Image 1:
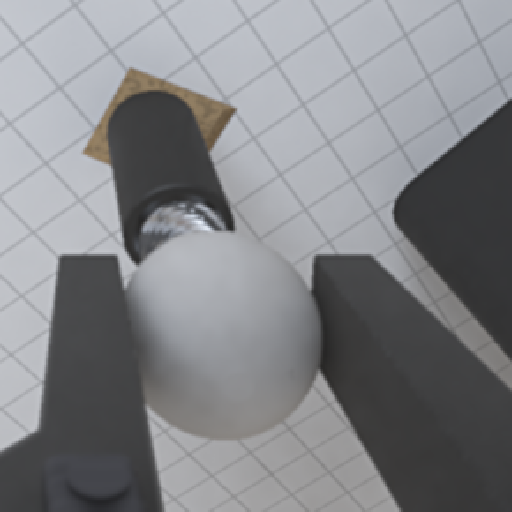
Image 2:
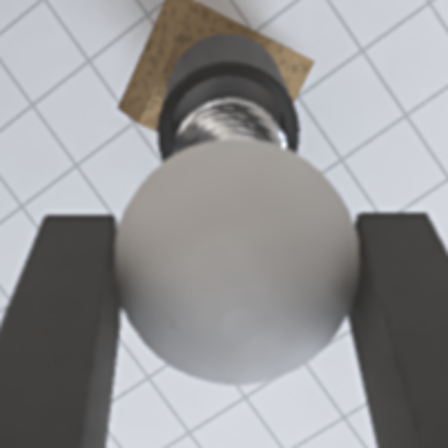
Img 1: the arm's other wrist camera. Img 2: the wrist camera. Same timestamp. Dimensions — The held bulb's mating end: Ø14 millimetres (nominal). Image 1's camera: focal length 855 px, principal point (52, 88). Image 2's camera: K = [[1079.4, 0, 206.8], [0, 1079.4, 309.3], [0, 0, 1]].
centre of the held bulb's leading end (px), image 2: (229, 148)
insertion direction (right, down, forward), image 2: [0.01, -0.33, 0.94]
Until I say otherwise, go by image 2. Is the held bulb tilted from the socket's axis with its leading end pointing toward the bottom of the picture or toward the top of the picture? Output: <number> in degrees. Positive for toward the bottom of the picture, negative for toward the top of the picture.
-12
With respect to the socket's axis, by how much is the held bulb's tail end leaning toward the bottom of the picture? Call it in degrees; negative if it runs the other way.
12
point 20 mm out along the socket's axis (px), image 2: (230, 168)
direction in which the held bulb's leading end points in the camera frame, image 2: [-0.01, -0.52, 0.86]
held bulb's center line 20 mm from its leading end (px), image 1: (203, 297)
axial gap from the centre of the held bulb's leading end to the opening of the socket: 0.0035 m
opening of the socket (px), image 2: (228, 135)
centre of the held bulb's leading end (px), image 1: (181, 240)
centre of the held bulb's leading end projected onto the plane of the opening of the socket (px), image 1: (178, 228)
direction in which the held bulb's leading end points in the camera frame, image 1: [0.00, -0.21, 0.98]
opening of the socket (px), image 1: (178, 233)
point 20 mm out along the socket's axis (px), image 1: (199, 313)
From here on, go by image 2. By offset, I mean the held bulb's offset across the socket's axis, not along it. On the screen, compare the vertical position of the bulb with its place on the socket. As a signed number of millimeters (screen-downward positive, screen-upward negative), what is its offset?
+1.1 mm
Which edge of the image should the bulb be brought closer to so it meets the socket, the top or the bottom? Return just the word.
top
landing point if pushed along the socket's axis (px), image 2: (229, 143)
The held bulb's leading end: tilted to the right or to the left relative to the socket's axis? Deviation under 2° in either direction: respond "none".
none
